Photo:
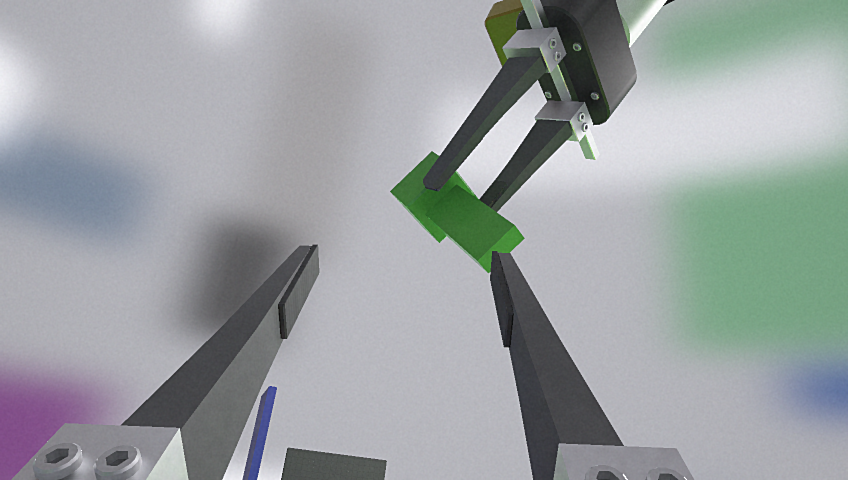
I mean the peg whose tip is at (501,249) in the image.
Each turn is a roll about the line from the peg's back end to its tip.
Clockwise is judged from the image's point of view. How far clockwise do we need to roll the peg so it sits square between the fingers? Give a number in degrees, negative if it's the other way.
5
